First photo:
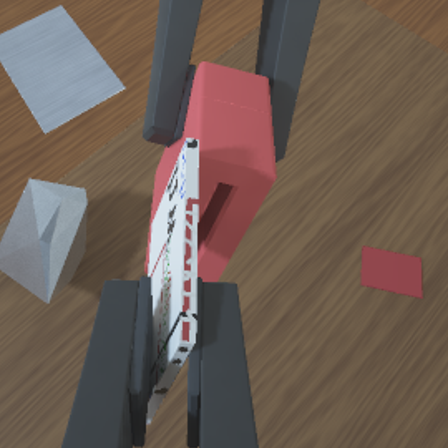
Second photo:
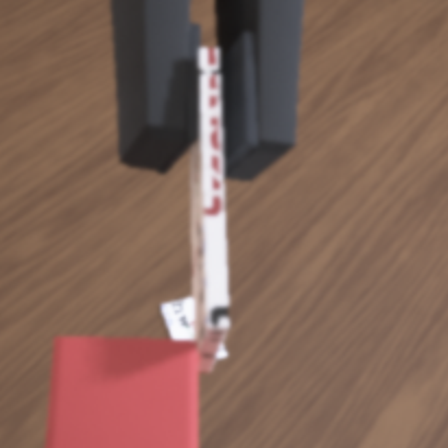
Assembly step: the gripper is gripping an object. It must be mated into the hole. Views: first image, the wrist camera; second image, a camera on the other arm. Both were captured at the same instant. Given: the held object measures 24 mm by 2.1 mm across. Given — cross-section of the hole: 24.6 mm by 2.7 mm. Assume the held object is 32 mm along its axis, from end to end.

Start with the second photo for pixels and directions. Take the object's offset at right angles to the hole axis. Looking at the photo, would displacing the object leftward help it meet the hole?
Yes
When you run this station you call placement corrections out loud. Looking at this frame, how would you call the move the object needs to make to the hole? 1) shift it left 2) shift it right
1
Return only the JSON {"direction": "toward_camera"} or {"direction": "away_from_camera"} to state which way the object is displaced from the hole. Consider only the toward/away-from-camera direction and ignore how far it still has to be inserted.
{"direction": "toward_camera"}
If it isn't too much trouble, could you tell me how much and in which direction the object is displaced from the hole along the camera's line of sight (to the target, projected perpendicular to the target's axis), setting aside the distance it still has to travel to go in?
10 mm toward the camera
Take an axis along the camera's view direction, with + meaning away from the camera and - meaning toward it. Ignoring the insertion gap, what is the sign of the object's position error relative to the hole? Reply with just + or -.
-
